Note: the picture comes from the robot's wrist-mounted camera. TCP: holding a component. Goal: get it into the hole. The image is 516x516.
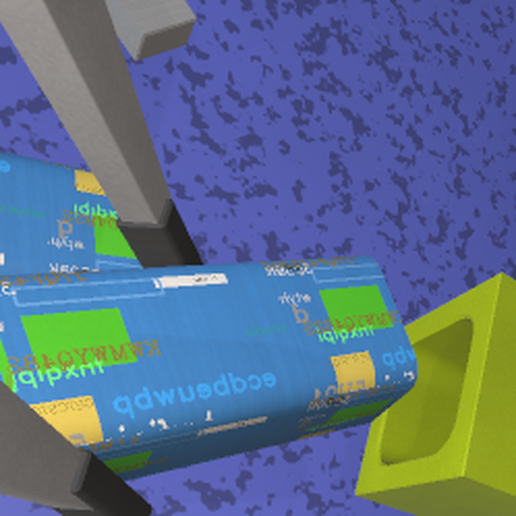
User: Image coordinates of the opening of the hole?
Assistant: (421, 392)

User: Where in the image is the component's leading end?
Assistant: (365, 344)

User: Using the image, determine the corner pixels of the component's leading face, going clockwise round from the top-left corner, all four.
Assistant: (370, 244), (424, 378), (361, 430), (316, 315)

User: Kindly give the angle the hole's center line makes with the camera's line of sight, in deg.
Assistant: 63

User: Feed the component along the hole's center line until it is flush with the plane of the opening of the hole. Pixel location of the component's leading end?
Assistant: (425, 372)

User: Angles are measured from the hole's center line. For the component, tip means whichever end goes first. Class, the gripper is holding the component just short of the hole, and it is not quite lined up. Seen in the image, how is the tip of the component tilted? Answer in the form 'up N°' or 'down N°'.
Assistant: up 28°

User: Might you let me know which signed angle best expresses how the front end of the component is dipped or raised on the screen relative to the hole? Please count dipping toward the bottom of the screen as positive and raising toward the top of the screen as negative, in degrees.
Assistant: -28°

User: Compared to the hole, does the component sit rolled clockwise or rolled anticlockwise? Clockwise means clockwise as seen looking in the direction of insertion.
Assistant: anticlockwise

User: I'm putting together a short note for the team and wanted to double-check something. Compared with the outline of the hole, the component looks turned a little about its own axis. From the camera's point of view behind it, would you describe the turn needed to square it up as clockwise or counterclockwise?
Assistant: Clockwise

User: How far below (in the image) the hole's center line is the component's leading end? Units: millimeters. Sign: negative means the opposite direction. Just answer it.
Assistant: -5

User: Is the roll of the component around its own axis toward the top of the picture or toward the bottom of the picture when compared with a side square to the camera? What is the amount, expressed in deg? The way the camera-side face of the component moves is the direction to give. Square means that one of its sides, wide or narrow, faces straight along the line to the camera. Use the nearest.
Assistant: 22° up

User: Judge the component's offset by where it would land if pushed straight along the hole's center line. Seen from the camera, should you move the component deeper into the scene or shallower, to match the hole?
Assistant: Shallower

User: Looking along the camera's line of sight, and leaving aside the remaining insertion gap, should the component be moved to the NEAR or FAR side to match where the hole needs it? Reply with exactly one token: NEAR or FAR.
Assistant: NEAR

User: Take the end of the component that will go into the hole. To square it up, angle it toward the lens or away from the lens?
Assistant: Toward the lens

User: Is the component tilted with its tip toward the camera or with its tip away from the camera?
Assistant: It's tilted 16° with its tip away from the camera.

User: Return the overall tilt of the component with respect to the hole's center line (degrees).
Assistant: 32
